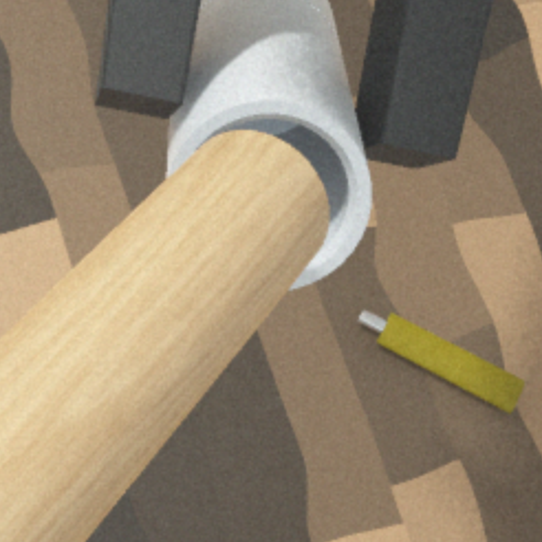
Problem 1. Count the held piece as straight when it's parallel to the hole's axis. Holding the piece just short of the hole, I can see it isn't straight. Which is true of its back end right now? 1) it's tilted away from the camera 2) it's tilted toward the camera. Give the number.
1
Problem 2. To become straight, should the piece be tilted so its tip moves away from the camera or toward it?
It should be tilted so its tip moves away from the camera.
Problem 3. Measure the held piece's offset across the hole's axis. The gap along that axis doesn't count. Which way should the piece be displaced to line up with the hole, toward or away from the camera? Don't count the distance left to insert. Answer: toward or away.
away
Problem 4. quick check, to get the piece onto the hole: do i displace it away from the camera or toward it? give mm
away from the camera, 2.1 mm
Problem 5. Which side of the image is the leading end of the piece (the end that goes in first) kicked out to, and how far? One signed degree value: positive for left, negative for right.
-25°
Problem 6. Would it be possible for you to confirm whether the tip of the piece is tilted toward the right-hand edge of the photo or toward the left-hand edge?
It is tilted toward the right-hand edge.
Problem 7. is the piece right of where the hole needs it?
no
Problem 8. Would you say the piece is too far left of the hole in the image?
Yes
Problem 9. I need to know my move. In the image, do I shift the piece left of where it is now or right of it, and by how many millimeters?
Right of it, 1.6 mm
